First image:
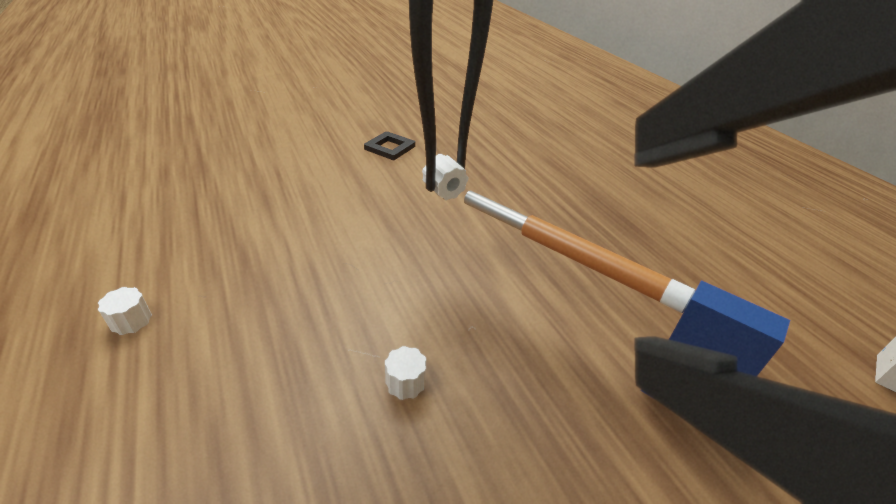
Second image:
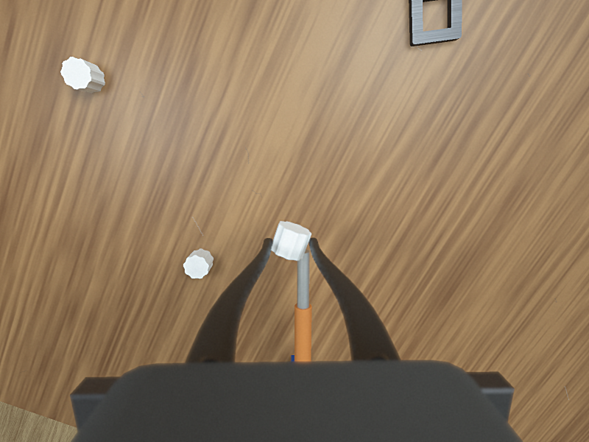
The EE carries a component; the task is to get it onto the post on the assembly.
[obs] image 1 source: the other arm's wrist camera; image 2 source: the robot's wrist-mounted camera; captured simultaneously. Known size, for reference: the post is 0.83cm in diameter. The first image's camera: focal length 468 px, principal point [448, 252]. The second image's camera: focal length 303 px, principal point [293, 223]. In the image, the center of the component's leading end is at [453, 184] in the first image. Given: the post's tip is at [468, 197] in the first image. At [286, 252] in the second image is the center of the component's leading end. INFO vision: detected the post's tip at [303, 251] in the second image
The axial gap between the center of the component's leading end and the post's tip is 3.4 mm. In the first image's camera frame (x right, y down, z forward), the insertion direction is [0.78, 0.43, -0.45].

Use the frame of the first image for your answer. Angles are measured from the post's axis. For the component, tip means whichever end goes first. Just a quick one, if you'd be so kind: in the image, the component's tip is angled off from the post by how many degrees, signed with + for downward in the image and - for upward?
+12°
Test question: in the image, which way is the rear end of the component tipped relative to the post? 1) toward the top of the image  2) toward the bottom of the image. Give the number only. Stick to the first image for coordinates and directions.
1
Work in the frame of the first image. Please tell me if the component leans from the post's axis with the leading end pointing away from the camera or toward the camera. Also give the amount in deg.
toward, 15°
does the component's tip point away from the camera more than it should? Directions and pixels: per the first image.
no
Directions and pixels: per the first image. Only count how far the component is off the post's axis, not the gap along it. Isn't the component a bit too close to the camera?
Yes
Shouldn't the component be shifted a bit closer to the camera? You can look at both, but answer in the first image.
No
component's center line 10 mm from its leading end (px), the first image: [443, 176]
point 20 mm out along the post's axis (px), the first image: [441, 184]
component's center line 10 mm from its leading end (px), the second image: [291, 238]
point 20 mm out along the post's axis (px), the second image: [303, 221]
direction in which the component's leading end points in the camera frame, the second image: [-0.32, 0.92, 0.24]
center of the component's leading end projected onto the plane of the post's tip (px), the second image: [286, 258]
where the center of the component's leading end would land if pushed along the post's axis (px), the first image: [458, 186]
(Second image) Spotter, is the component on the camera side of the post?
Yes
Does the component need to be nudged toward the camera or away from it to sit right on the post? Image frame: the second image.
Away from it
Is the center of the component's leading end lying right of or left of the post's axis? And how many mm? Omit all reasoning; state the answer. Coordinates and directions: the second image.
left, 10.8 mm
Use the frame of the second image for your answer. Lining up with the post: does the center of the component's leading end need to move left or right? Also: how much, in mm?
right, 10.8 mm
